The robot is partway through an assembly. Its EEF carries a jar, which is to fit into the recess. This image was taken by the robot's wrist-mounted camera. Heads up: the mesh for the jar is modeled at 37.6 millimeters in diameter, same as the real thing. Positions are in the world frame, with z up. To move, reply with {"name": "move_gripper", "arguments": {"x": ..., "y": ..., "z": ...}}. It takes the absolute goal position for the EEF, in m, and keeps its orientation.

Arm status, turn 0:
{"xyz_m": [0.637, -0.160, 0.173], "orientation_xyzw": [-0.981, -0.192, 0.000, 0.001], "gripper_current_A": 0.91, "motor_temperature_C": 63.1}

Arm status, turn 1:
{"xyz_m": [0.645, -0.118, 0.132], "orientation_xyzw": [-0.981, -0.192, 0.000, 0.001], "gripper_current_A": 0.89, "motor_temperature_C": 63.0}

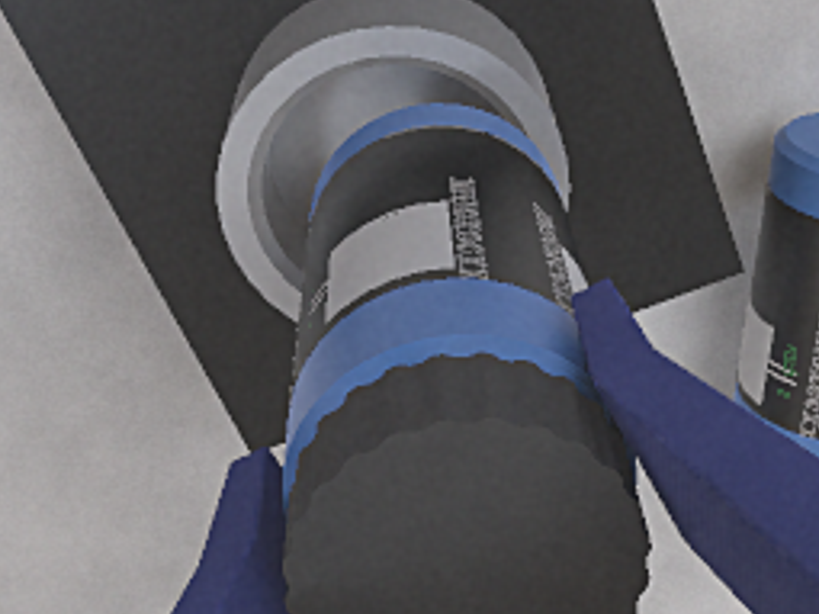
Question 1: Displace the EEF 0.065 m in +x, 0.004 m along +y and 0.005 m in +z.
{"name": "move_gripper", "arguments": {"x": 0.710, "y": -0.114, "z": 0.137}}
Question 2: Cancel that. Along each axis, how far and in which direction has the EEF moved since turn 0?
[0.008, 0.042, -0.041]
